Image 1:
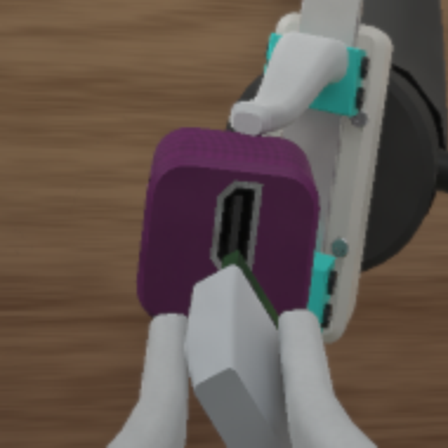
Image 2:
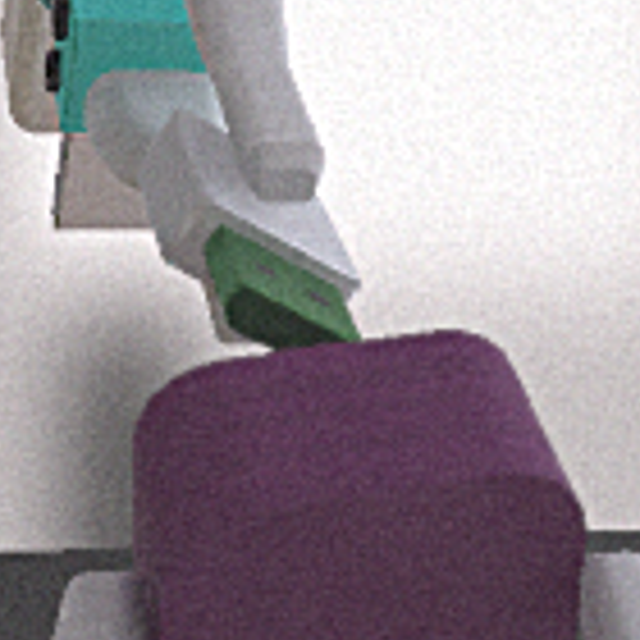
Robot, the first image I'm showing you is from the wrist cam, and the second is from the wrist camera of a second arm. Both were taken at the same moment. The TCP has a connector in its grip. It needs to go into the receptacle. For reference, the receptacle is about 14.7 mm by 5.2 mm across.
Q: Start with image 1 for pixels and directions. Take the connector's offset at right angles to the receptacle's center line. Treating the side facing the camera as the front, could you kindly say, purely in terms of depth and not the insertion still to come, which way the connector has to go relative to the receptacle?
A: Toward the front

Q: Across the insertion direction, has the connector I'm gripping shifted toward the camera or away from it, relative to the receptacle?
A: It has shifted away from the camera.

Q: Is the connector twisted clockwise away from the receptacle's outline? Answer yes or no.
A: No

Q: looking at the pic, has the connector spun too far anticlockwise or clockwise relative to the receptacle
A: anticlockwise

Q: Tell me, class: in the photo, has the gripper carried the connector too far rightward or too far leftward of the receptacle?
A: It has carried it too far rightward.

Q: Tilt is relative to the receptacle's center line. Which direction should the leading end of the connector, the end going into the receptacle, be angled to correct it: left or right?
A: left

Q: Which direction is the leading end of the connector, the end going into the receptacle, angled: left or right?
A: right

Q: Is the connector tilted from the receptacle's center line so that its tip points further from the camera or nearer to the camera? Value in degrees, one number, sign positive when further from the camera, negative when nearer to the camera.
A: -1

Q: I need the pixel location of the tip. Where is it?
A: (249, 293)

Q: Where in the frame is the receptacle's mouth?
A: (235, 229)

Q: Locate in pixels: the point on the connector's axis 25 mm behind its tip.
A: (243, 403)

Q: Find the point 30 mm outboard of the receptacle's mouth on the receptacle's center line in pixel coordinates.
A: (240, 328)

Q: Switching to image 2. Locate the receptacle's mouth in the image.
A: (367, 472)

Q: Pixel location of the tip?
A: (289, 333)

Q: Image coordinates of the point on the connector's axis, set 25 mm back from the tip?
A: (227, 181)

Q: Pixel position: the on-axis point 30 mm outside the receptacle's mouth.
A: (287, 239)

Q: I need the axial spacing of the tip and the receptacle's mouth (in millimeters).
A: 15 mm

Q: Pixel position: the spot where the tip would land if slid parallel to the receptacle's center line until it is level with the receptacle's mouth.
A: (328, 457)

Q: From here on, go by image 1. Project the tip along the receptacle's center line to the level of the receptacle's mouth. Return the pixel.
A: (245, 249)
